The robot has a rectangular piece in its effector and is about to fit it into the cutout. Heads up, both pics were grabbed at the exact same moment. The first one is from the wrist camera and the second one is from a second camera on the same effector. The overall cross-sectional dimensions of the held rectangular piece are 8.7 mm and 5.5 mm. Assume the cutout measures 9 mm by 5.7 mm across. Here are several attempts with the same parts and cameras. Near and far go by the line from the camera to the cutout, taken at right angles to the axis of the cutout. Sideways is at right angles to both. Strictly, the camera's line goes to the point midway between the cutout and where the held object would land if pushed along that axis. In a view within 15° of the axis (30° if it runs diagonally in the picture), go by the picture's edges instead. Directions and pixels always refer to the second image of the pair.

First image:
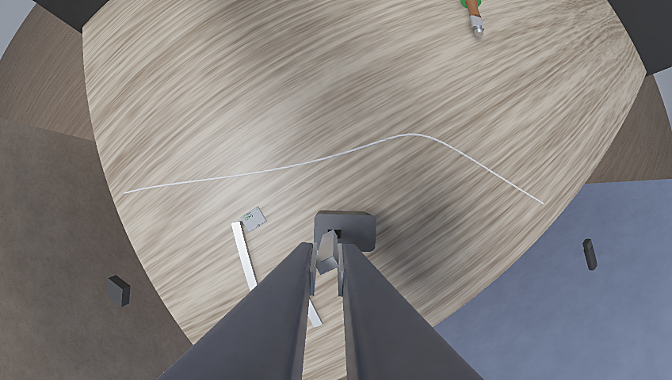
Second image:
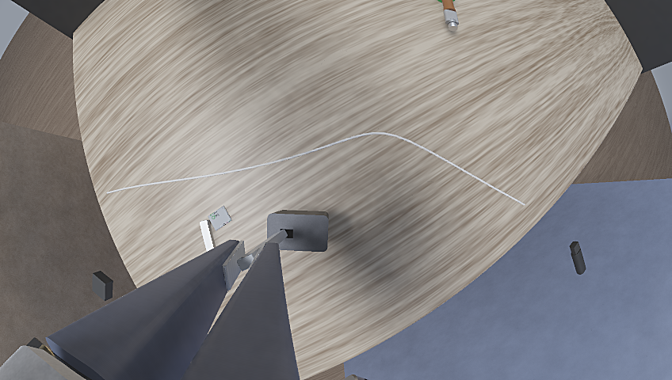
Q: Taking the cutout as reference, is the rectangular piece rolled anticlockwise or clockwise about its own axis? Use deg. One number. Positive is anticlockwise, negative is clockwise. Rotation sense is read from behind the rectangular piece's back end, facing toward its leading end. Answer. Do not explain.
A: 29

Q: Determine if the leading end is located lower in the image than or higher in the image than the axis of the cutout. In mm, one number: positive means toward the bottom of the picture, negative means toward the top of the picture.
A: 0.1

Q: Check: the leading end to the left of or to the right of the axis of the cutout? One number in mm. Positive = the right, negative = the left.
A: -3.2

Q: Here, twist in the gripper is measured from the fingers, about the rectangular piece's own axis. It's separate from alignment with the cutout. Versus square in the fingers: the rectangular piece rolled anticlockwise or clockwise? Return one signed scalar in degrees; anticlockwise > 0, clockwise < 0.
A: 29
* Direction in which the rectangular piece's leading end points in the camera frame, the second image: [0.00, 0.00, 1.00]

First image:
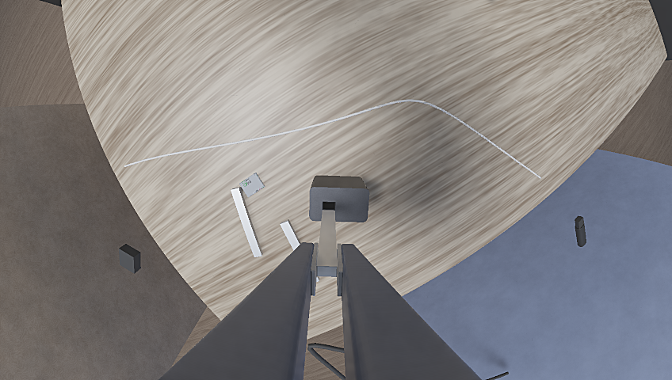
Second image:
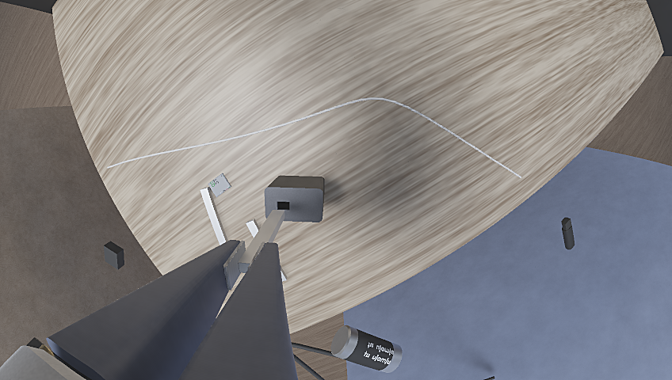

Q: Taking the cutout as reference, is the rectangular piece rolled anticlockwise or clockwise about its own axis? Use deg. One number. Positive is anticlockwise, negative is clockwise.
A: 0

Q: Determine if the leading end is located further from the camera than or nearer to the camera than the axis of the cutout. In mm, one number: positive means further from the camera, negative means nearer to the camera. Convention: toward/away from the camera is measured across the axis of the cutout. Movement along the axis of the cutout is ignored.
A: 0.0

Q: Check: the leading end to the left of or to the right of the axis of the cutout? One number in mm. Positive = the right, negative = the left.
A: 0.0

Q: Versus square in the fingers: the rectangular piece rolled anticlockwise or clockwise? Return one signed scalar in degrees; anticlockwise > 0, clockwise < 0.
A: 0
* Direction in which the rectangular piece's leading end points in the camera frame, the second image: [-0.02, -0.24, 0.97]

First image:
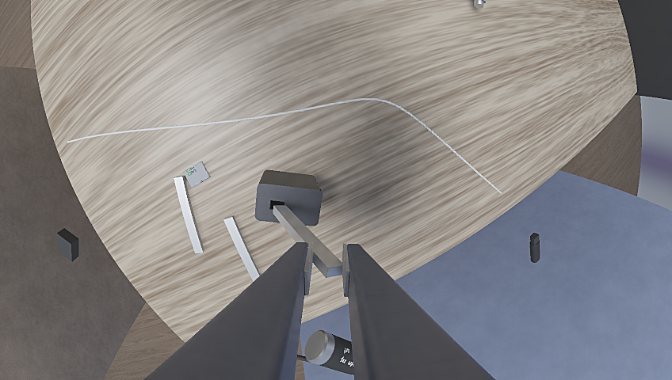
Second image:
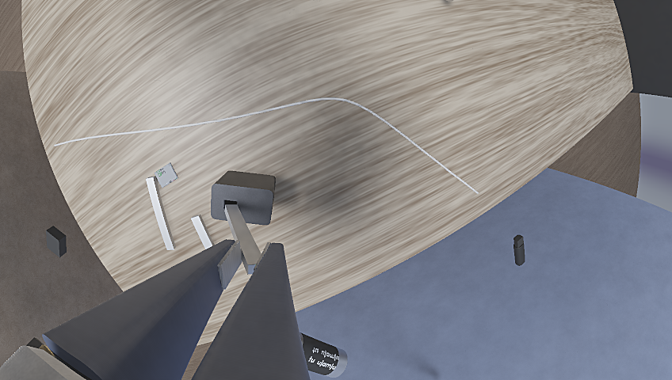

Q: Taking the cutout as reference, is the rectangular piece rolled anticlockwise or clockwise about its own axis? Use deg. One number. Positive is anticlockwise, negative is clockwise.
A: -1

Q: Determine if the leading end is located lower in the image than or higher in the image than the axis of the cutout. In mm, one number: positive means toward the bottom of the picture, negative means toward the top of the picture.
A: 0.3

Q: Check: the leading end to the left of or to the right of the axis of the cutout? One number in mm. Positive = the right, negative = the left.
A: 1.7

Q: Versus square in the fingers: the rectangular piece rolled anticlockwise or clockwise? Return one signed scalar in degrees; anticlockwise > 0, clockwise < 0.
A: -10
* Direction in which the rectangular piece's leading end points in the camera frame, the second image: [-0.50, -0.30, 0.81]

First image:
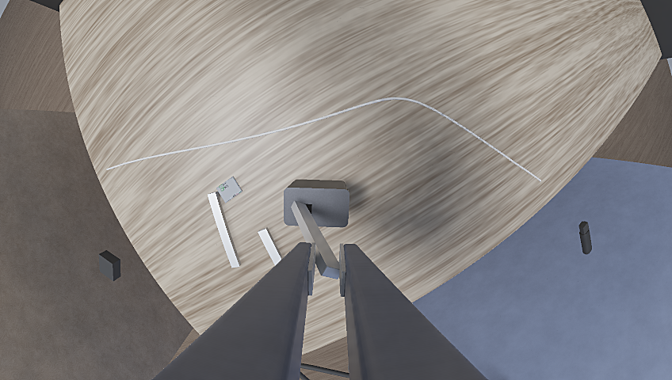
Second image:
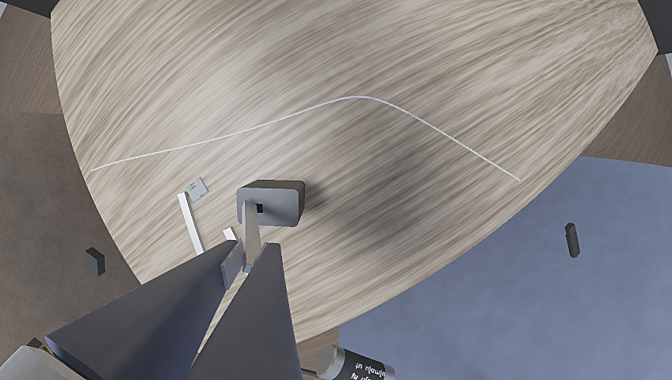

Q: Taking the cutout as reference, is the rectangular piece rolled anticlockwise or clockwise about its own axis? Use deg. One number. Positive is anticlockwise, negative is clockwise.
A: -26

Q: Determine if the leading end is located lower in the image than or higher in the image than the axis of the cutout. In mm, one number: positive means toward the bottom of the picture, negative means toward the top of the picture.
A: -2.8

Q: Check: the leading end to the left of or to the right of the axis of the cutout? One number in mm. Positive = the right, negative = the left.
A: -4.1

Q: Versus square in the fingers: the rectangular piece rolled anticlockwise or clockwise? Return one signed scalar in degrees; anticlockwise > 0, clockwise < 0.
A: -27
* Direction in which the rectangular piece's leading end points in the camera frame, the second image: [-0.32, -0.34, 0.88]
